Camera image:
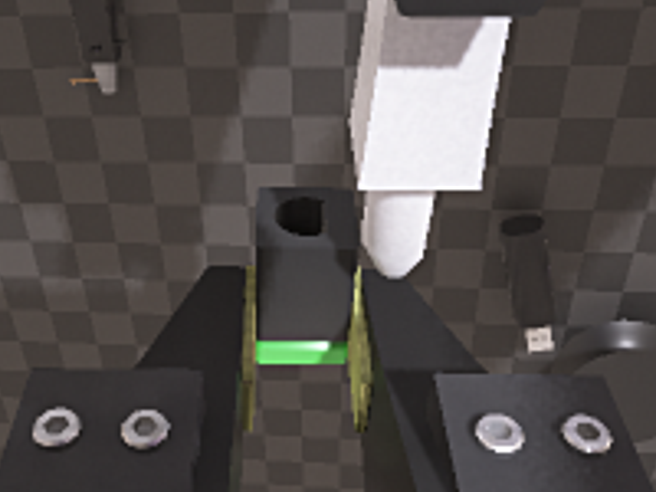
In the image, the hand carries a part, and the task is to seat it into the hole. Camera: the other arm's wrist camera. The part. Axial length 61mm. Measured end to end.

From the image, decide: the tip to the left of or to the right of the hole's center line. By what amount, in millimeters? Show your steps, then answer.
Tip at (392, 266), hole at (306, 216)
Gap along the axis ≈ 1.4 mm
Pushed straight in, it lands at (391, 275)
Its miss has a component of 90.4 px to the right
Scale that way ≈ 7.61 px/mm
Offset = 90.4 / 7.61 = 11.9 mm
Answer: 11.9 mm right

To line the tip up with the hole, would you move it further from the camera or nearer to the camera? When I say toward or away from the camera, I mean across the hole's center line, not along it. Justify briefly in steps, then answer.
Tip at (392, 266), hole at (306, 216)
Gap along the axis ≈ 1.4 mm
Pushed straight in, it lands at (391, 275)
Its miss has a component of 50.7 px nearer to the camera
Scale that way ≈ 4.75 px/mm
Offset = 50.7 / 4.75 = 10.7 mm
Answer: further
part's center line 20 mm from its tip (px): (414, 130)
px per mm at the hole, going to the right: 7.2
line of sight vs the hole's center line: 53°
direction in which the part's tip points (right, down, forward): [-0.01, 0.72, 0.69]
